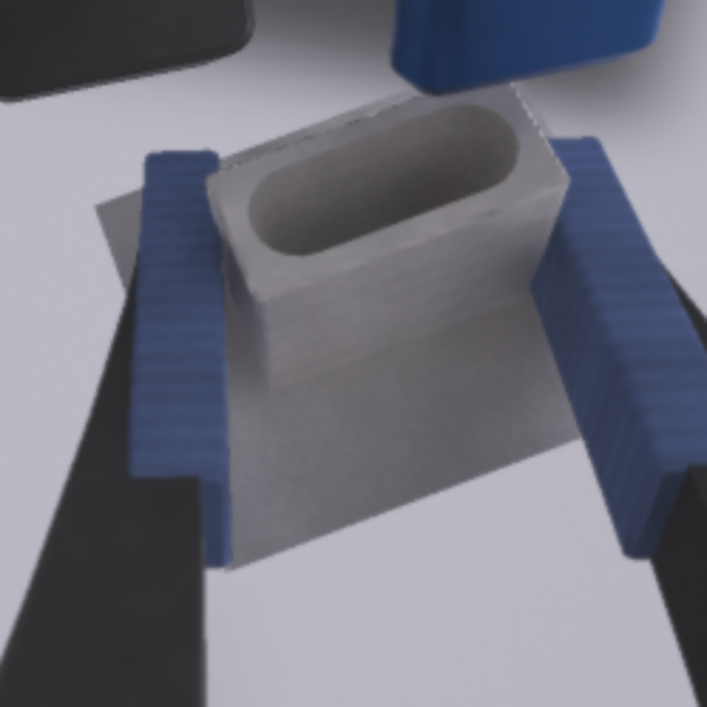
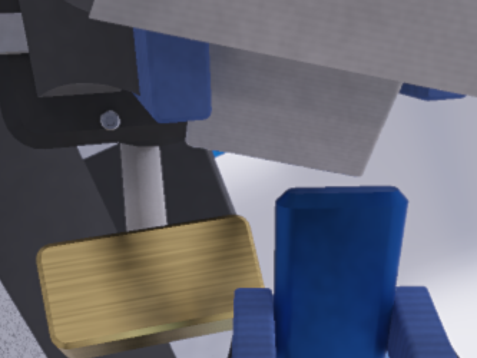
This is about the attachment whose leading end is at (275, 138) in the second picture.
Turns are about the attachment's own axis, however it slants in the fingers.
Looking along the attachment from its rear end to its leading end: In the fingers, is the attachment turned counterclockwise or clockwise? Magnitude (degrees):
Clockwise, 18°
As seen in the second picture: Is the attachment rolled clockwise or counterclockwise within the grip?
Clockwise
